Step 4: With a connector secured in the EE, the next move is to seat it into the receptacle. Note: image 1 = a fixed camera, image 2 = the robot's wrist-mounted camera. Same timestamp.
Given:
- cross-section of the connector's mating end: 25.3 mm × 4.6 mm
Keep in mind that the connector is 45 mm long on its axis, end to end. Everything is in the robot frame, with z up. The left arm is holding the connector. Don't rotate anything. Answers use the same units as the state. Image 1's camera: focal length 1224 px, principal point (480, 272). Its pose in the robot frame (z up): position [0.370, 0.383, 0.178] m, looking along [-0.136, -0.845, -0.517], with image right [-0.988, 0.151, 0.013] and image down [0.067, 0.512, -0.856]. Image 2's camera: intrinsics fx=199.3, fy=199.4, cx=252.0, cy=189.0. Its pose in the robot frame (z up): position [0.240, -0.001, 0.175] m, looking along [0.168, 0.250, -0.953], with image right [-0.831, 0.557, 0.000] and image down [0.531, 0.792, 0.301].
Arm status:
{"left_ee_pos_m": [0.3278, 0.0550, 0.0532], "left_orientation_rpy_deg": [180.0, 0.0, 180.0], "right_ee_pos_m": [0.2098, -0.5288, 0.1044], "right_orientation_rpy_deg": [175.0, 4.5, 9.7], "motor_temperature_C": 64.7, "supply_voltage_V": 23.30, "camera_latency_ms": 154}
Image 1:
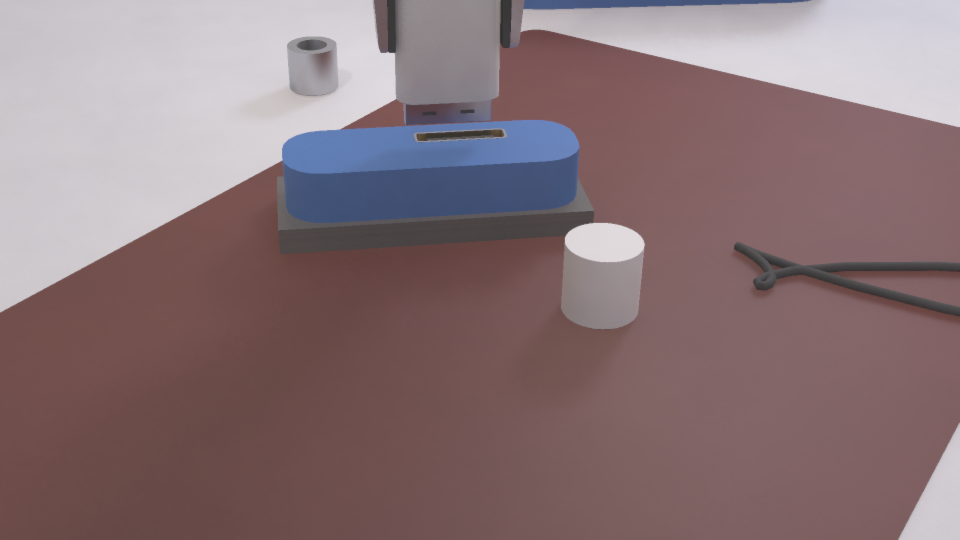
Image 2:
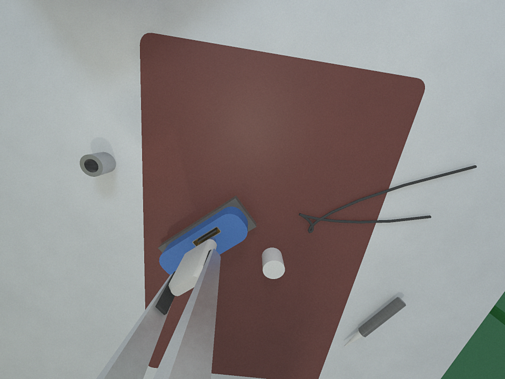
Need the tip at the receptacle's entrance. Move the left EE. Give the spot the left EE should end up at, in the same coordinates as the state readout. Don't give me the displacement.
[0.3236, 0.0526, 0.0470]
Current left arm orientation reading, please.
[180.0, 0.0, 180.0]
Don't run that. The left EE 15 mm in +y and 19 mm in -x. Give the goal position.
[0.3088, 0.0700, 0.0532]
